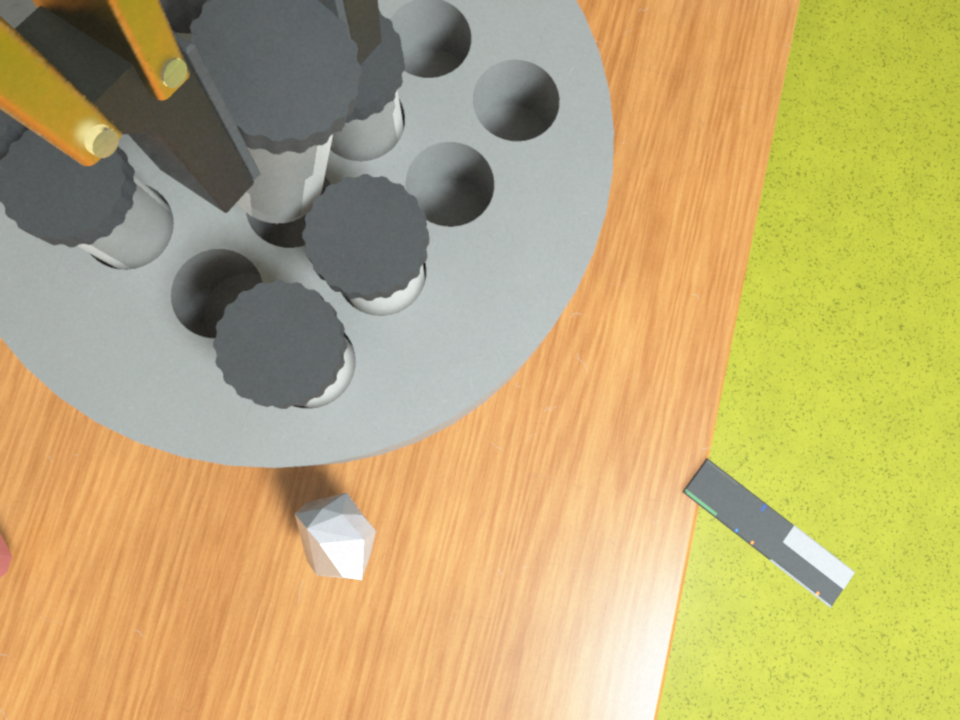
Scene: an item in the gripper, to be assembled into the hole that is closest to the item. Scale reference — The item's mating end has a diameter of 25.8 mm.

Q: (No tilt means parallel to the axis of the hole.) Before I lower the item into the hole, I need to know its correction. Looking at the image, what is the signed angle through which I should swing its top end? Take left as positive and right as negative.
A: 15°

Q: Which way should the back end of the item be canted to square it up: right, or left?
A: It should be canted left.

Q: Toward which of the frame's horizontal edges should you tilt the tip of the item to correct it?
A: Toward the bottom edge

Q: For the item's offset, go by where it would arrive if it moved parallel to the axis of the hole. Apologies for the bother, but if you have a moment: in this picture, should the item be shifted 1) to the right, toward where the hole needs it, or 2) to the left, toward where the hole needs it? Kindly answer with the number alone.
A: 2
